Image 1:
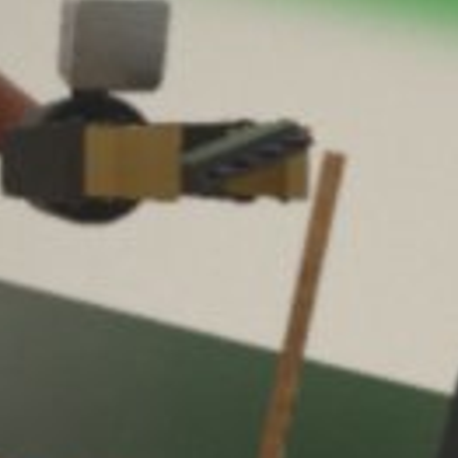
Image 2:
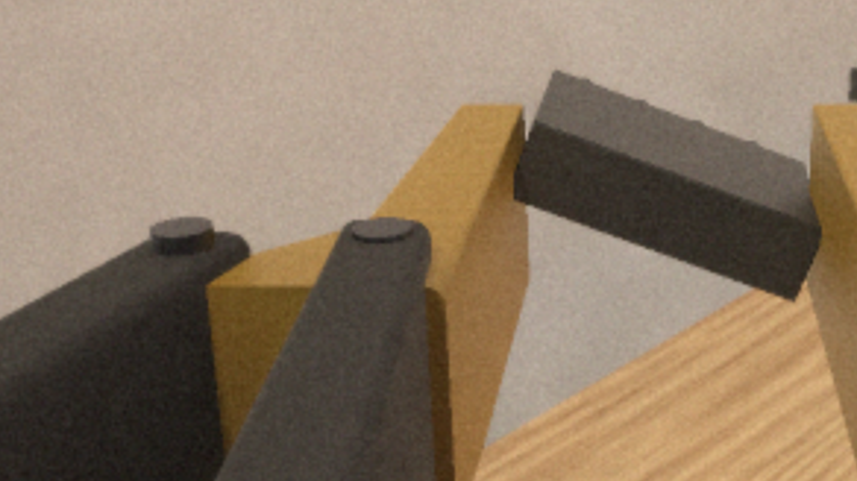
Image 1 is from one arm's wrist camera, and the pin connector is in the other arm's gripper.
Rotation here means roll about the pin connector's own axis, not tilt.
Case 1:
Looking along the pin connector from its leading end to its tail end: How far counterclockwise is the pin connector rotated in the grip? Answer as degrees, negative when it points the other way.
21

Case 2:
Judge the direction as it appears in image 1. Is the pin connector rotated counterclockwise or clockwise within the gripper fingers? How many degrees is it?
21° counterclockwise

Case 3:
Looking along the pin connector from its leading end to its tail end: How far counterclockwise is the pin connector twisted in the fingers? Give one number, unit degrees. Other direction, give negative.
21

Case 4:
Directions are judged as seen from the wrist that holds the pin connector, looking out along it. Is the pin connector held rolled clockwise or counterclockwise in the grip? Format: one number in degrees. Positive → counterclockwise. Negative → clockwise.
-21
